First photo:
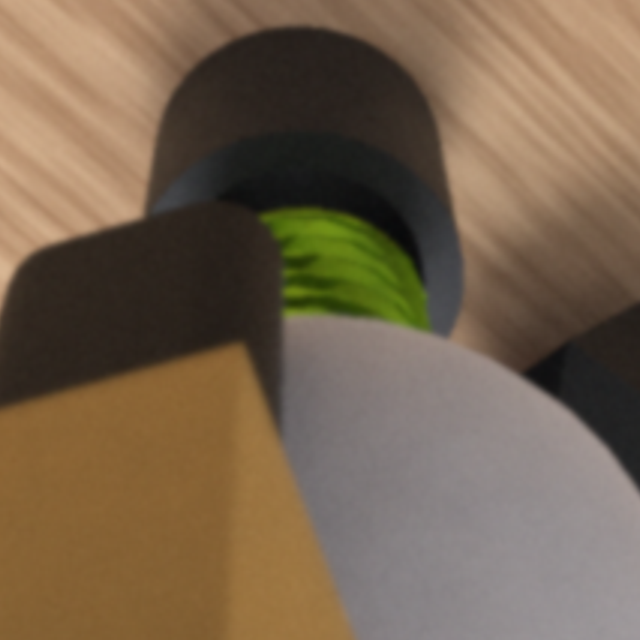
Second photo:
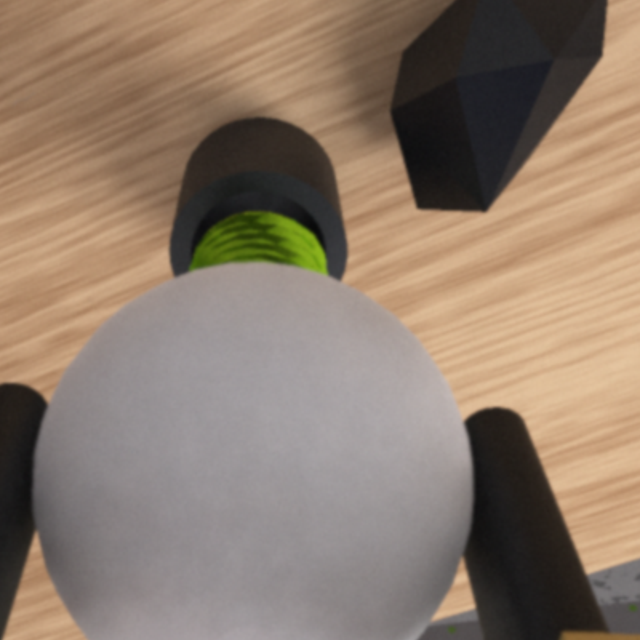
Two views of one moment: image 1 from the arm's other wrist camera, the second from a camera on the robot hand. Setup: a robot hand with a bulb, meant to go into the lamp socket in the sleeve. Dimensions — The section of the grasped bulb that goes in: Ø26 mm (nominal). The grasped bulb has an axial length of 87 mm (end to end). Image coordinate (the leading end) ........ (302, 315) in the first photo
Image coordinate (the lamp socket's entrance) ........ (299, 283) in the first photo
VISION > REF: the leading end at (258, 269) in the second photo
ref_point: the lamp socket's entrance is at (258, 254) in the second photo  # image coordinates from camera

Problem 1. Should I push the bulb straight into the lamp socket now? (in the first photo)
Yes. It's lined up and straight, so slide it straight in.
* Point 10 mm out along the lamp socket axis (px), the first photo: (300, 330)
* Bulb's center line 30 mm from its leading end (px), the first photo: (306, 479)
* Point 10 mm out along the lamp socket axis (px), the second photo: (257, 278)
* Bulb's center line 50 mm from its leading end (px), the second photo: (254, 433)
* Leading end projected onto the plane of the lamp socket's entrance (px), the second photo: (258, 253)
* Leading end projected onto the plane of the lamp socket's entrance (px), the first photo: (302, 283)
